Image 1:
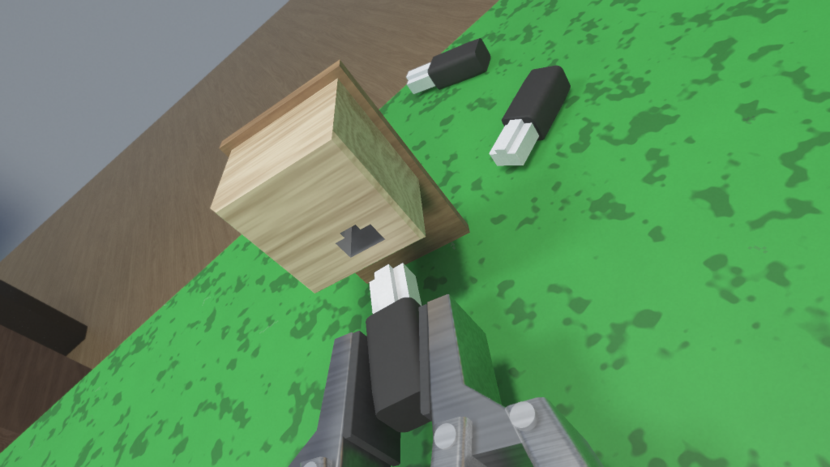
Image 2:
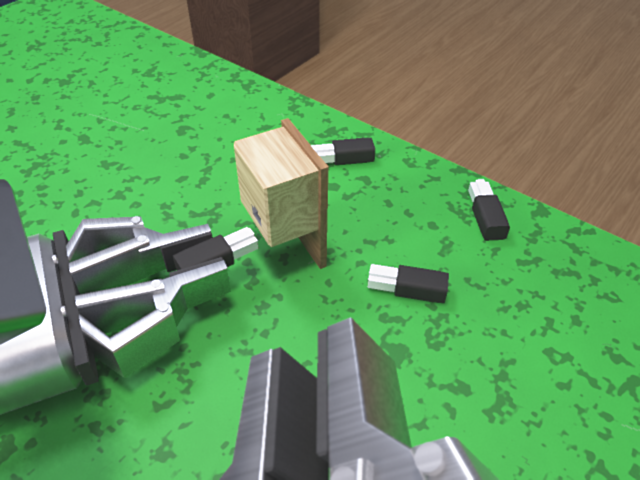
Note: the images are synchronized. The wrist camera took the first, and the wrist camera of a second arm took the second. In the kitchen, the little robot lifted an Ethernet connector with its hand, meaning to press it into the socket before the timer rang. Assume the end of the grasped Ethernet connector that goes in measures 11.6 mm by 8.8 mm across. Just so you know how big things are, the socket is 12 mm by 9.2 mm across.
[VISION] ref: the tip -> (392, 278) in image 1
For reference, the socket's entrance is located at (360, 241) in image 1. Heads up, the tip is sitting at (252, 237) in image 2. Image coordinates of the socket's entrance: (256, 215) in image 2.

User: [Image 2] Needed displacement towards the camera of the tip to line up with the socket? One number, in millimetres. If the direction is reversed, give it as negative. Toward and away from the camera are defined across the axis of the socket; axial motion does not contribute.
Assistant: +10.0

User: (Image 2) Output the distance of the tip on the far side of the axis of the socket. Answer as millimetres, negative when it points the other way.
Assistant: +10.0

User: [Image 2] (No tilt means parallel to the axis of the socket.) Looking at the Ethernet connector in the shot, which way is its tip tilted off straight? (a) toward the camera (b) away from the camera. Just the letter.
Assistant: b

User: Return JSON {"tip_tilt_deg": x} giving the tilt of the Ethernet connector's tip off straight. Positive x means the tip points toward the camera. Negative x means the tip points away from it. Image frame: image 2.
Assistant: {"tip_tilt_deg": -3}

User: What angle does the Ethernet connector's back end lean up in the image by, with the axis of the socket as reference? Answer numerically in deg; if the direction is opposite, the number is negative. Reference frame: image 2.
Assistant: -4

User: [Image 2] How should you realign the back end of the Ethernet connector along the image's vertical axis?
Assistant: Tilt it up
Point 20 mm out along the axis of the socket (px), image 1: (359, 296)
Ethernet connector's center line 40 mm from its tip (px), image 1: (412, 402)
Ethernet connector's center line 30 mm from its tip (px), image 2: (202, 260)
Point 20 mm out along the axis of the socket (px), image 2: (220, 228)
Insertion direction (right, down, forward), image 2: [0.88, -0.34, 0.33]
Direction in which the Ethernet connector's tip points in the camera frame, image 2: [0.84, -0.39, 0.37]
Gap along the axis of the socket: 3.6 mm
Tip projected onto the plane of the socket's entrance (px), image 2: (259, 235)
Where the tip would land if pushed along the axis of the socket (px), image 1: (391, 269)
